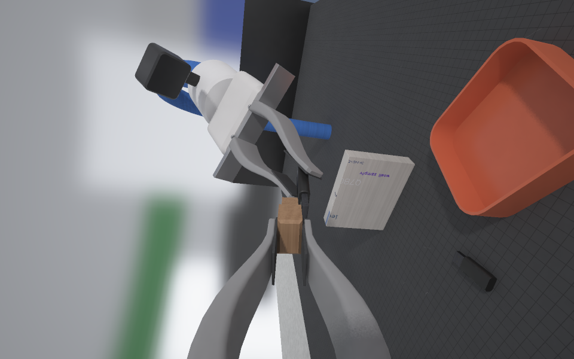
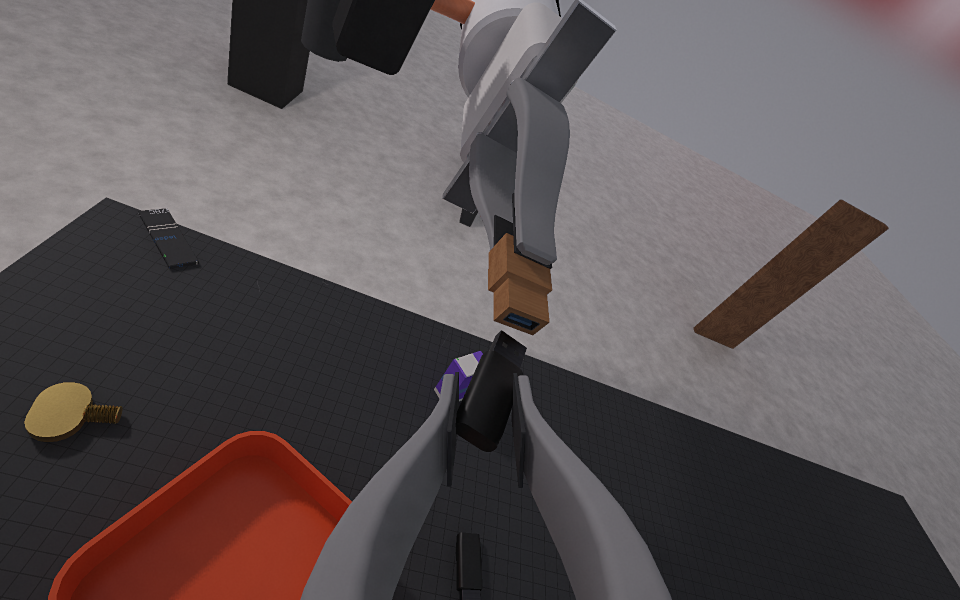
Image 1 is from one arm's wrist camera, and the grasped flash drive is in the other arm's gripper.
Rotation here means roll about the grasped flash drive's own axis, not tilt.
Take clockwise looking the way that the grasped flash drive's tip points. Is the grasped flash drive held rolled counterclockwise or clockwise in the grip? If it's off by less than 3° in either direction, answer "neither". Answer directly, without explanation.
Clockwise
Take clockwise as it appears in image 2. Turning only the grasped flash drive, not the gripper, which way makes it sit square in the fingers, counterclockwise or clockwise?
Counterclockwise
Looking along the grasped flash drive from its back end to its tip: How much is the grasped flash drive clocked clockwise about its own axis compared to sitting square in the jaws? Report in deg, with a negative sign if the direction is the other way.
31
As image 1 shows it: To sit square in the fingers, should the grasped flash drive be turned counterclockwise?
No
